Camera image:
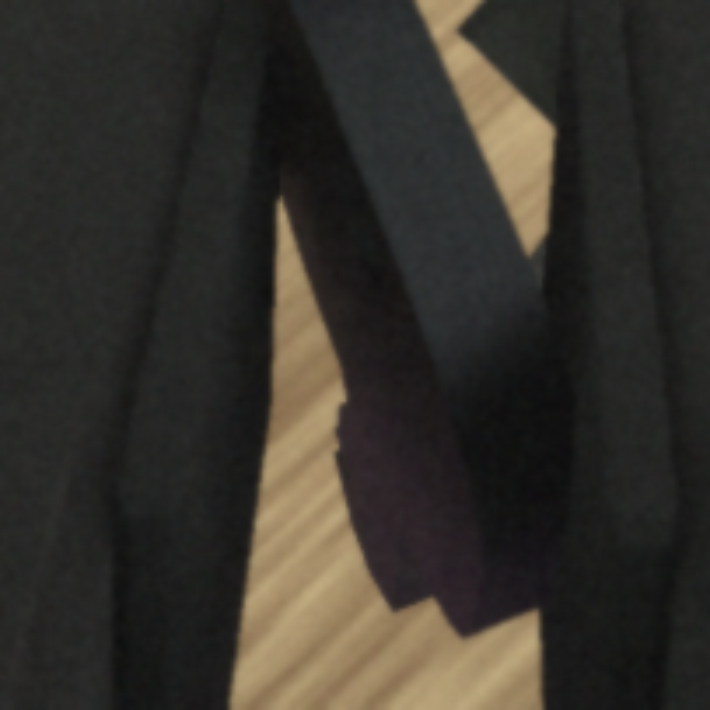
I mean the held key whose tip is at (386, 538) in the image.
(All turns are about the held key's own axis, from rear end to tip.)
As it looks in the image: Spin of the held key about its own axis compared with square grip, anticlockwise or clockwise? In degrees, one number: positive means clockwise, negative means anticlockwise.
-24
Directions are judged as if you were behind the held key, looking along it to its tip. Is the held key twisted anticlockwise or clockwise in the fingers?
anticlockwise
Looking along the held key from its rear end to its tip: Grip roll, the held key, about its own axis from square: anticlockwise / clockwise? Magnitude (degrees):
anticlockwise, 24 degrees
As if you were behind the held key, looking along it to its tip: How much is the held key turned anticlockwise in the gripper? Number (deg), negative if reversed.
24
